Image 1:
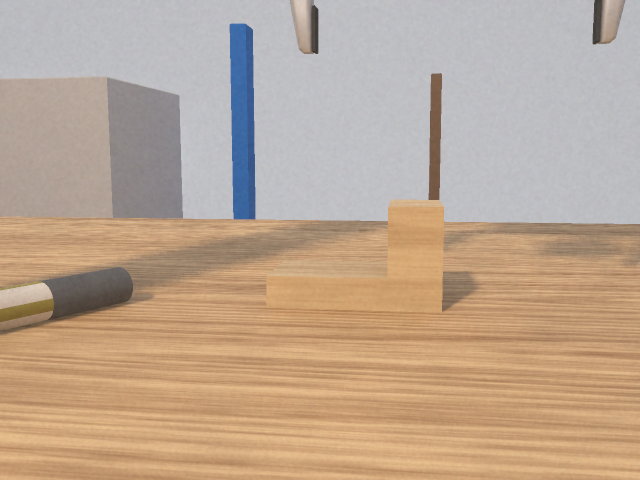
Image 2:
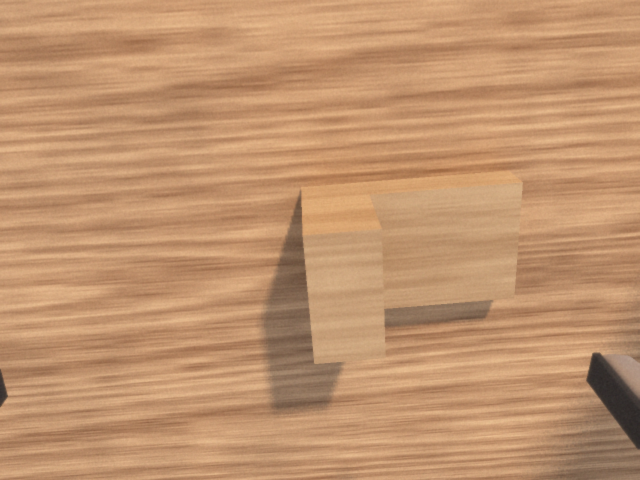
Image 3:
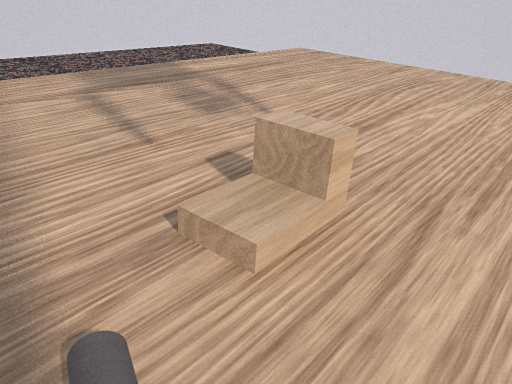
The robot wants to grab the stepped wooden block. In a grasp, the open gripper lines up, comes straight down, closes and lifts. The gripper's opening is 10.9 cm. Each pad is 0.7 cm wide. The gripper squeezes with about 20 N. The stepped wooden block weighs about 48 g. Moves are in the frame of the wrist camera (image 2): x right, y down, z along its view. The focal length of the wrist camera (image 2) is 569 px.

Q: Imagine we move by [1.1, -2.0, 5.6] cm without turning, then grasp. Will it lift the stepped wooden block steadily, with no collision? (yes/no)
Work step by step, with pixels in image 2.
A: Open fingertips: [153, 261] and [533, 254]
Their height above the table: 4.9 cm
Way in: clear.
Between the pads: nothing. They close 0.5 cm short of it.
Answer: no
